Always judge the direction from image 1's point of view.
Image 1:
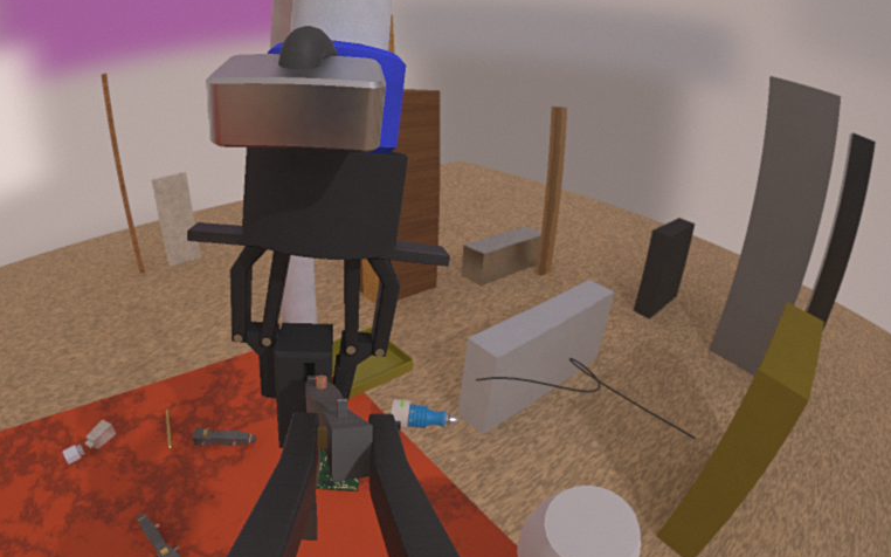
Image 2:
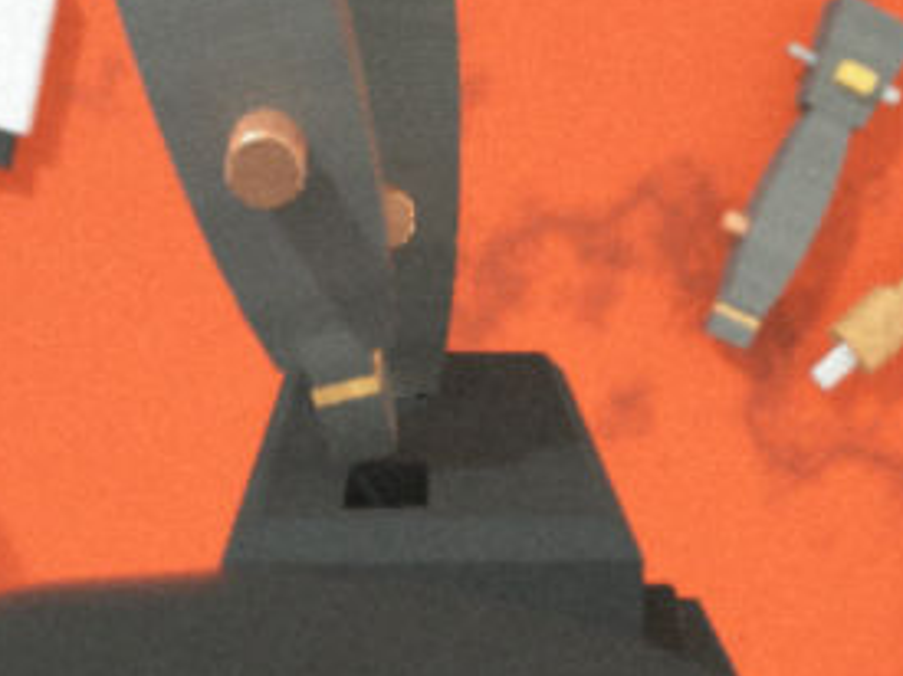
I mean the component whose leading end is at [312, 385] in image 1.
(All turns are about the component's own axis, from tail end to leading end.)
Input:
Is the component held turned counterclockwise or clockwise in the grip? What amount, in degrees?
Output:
Counterclockwise, 2°
